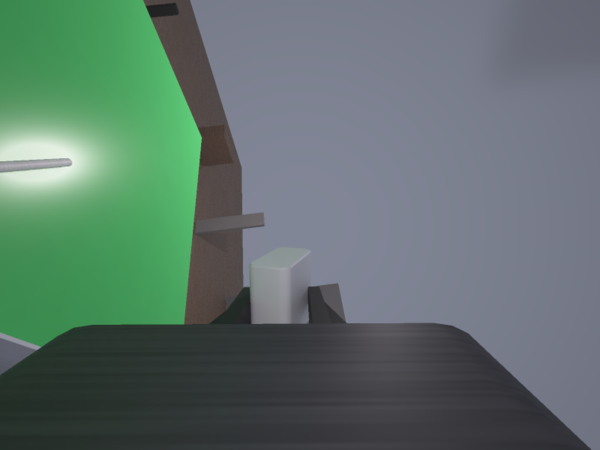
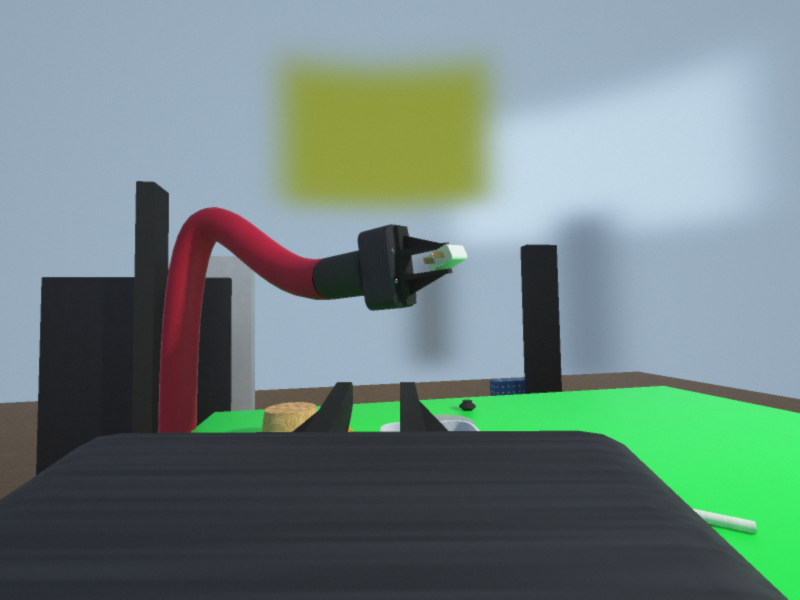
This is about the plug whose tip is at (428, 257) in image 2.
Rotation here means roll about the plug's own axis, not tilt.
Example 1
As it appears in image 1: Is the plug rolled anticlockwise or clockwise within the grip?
clockwise
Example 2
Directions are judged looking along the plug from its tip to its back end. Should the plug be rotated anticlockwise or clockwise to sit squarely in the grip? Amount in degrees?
19° clockwise
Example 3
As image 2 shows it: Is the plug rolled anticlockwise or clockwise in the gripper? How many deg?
19° anticlockwise
